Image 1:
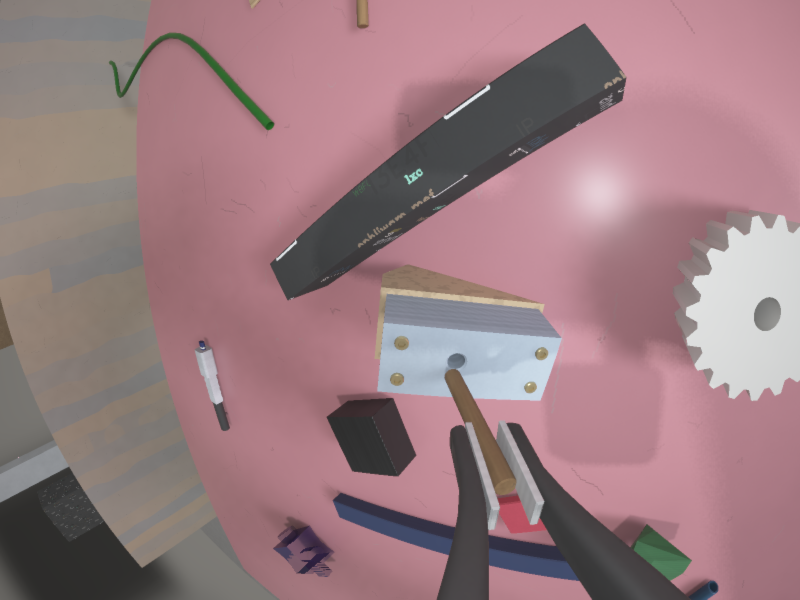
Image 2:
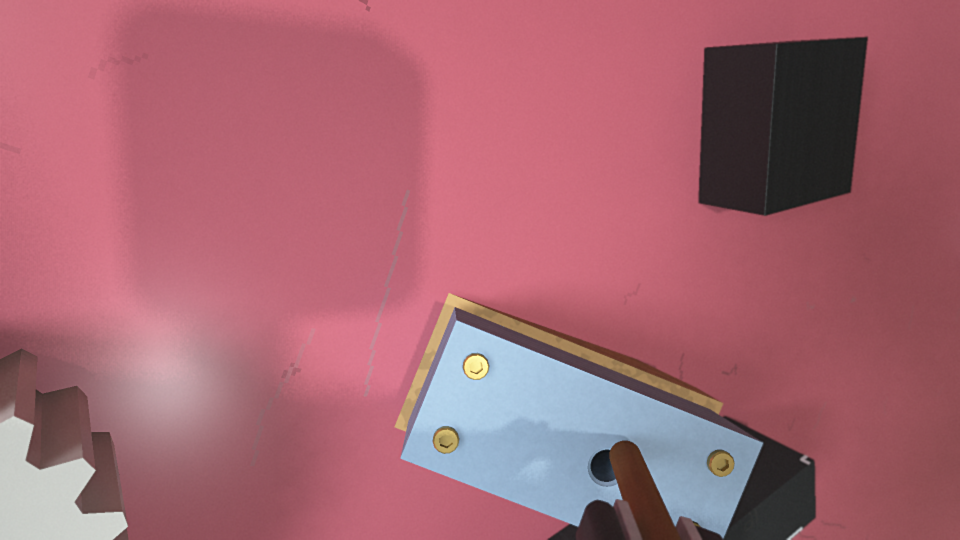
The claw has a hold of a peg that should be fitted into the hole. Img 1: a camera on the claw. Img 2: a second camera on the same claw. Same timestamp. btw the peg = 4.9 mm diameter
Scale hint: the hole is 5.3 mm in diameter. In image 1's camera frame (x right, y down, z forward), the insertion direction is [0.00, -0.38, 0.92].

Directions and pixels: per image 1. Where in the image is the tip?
x=452, y=375
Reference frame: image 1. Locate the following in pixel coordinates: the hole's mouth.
x=456, y=362
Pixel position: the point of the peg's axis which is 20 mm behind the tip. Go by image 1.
x=472, y=416
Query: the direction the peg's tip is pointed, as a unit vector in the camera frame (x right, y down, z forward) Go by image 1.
[-0.13, -0.33, 0.94]
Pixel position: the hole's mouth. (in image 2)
x=607, y=467
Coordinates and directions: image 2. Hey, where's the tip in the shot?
x=624, y=455
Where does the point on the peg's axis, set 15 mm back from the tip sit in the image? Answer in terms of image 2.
x=639, y=492
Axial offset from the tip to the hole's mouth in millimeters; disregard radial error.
2 mm
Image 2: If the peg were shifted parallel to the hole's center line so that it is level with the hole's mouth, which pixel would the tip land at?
x=621, y=450
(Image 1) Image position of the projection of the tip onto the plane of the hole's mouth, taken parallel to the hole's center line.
x=451, y=371
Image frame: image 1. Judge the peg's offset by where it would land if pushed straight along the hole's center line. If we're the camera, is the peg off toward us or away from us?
away from us
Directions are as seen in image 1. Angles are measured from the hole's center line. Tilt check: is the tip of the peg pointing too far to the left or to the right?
left
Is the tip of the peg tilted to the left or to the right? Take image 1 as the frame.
The tip is tilted to the left.
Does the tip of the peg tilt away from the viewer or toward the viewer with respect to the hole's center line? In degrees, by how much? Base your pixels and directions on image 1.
1 degree away
